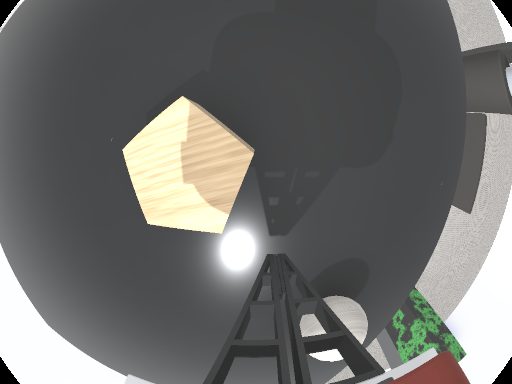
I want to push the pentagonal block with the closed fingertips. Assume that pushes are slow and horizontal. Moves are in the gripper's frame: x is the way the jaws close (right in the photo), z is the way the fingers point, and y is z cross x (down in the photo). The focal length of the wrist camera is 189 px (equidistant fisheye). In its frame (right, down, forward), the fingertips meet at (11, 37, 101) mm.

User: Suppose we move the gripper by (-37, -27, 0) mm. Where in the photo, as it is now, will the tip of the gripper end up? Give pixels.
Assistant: (203, 214)

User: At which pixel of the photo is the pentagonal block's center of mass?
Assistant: (188, 168)

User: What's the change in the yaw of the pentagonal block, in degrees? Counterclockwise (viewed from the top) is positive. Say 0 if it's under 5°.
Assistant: -8

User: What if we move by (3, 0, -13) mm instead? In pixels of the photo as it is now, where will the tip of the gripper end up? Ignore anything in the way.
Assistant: (284, 272)

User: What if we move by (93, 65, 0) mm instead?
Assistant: (377, 305)

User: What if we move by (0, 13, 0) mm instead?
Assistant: (275, 275)
